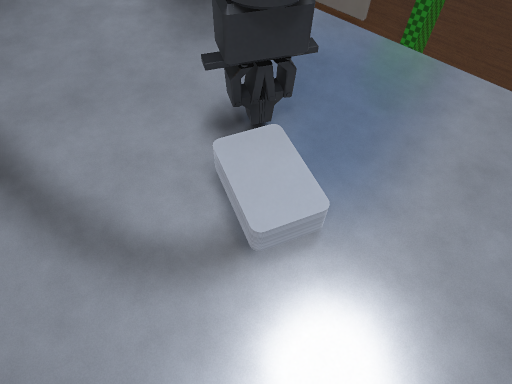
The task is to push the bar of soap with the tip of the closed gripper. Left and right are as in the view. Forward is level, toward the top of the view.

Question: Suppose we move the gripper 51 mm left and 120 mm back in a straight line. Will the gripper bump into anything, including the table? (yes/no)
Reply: yes
